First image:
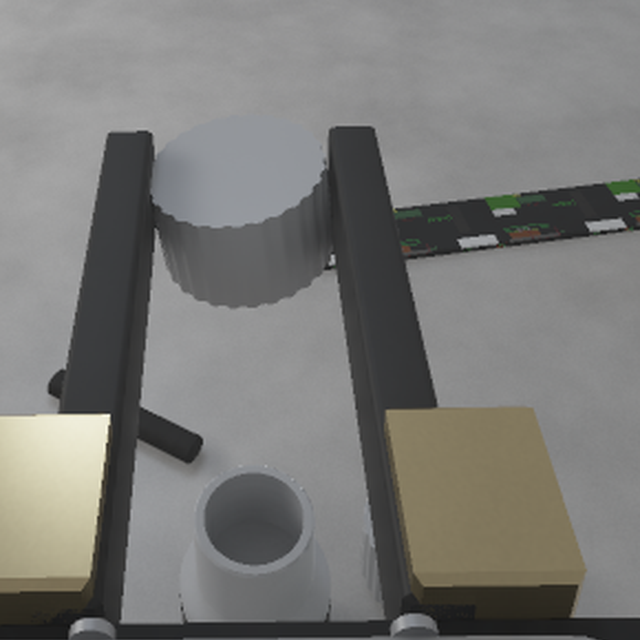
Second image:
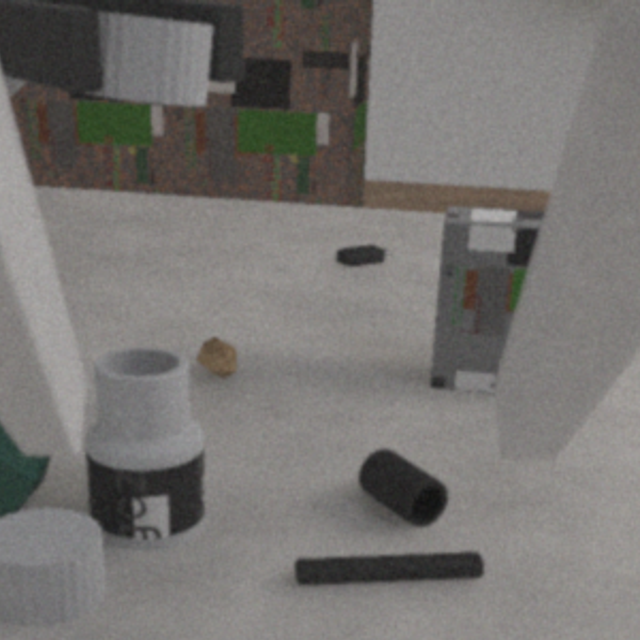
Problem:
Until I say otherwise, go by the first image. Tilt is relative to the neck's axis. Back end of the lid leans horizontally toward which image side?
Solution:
Left
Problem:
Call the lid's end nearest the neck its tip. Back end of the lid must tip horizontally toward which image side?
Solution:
Right
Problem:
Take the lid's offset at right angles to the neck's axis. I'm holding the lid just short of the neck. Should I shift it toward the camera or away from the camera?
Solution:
I should shift it toward the camera.
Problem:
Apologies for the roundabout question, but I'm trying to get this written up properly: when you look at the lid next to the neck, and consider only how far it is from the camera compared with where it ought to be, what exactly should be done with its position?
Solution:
Move it closer to the camera
